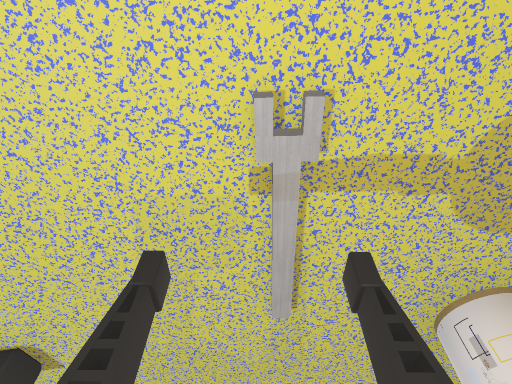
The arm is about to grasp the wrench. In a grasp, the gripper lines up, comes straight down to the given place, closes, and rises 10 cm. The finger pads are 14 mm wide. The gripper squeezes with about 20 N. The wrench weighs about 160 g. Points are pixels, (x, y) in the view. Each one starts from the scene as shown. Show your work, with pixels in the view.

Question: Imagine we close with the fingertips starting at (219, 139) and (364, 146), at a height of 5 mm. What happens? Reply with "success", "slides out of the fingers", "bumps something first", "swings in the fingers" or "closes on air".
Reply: Way in: clear.
The fingers overlap it by 3 mm from their tips.
Width at the pads: 30 mm
Once gripped, the pads press on it head-on.
Weight: about 160 g
Center of mass: (284, 223), 52 mm horizontally from the middle of where it's gripped
The pads can hold that.
Answer: success

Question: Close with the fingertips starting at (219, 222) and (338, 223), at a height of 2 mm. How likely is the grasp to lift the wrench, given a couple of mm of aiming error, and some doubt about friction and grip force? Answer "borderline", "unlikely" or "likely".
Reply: Way in: clear.
The fingers overlap it by 6 mm from their tips.
Width at the pads: 13 mm
Once gripped, the pads press on it head-on.
Weight: about 160 g
Center of mass: (284, 223), 1 mm horizontally from the middle of where it's gripped
The pads can hold that.
Answer: likely

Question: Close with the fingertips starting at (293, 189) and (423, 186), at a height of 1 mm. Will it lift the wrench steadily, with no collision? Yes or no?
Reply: Way in: a finger hits the wrench at (294, 185).
Answer: No
